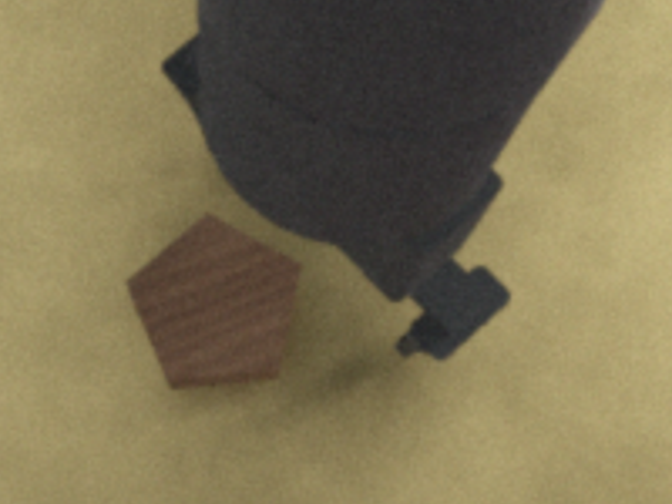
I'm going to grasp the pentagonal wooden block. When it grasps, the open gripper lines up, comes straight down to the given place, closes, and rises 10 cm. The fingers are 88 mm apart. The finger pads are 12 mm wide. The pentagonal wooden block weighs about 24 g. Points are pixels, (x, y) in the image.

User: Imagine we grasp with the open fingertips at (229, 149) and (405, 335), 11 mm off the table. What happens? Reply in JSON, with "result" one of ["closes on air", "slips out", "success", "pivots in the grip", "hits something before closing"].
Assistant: {"result": "closes on air"}
